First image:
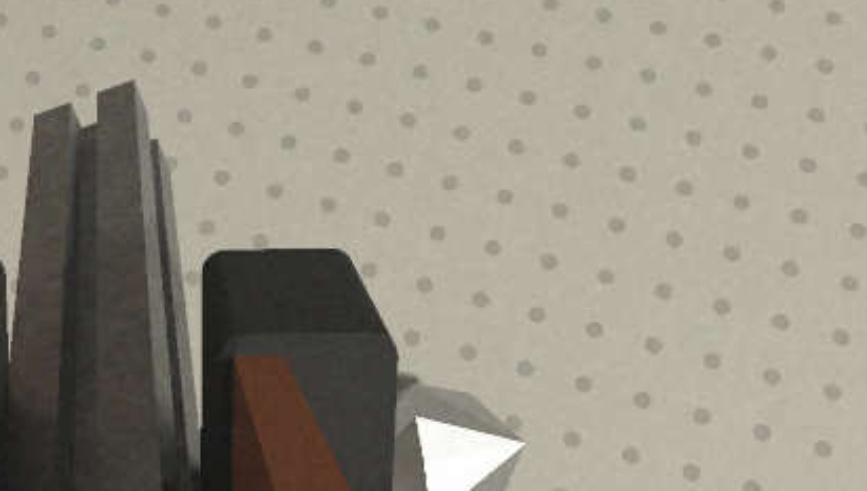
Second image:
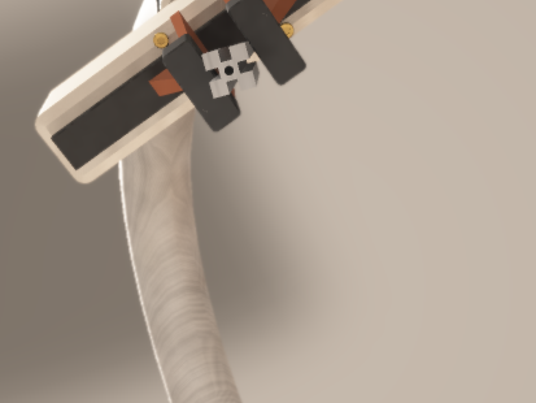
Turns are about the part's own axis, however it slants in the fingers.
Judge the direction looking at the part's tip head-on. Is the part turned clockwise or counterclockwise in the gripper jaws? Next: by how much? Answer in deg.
Clockwise, 20 degrees

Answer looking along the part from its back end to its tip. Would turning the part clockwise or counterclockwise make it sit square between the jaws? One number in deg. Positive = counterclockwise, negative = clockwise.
-20

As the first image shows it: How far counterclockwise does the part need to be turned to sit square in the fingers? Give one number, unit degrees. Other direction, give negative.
-20

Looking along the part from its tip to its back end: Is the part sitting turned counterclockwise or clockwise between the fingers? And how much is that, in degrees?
Clockwise, 20 degrees
